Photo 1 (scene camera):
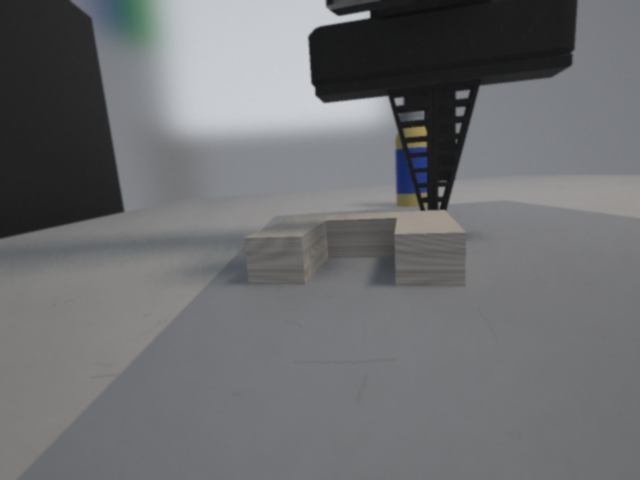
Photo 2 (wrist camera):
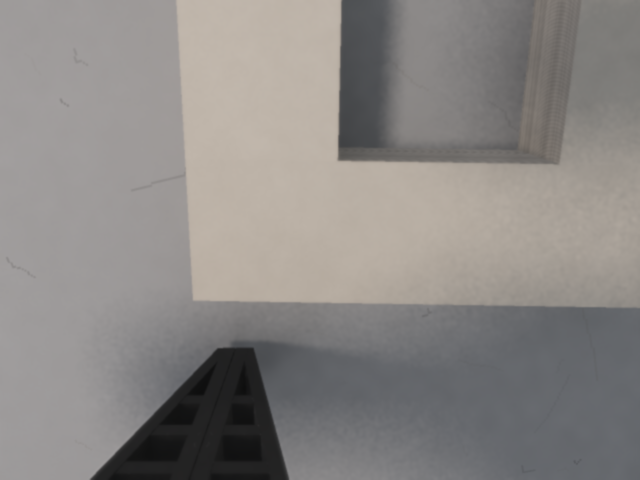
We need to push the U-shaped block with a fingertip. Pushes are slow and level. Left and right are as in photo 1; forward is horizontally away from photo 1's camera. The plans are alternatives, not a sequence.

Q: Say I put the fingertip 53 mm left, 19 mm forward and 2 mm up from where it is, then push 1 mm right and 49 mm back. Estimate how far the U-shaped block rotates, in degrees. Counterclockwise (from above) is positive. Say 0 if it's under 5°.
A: 0

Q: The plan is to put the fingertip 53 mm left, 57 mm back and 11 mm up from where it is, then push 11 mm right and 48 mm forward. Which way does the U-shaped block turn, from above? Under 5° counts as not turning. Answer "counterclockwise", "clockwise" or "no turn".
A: no turn

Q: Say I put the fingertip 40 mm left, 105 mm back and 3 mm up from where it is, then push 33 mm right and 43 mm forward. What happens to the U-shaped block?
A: It slides, and turns counterclockwise by about 30° (seen from above).
